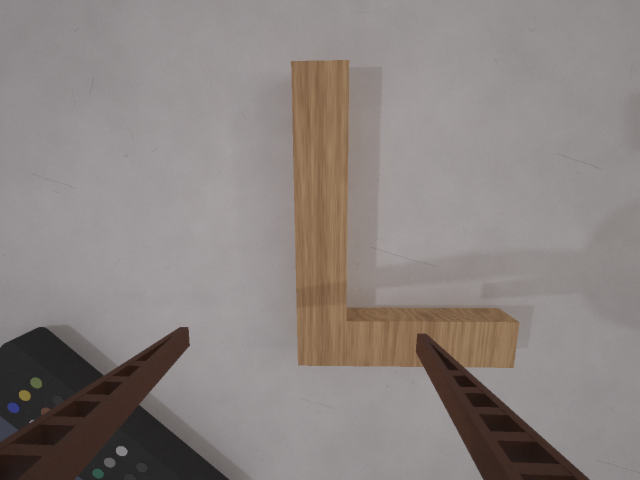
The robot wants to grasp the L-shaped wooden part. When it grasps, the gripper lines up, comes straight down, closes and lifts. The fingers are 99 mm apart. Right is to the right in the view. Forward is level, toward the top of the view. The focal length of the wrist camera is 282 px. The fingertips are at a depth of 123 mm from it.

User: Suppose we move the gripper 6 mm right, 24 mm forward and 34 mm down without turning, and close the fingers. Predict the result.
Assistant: It's held firmly, and lifts cleanly.
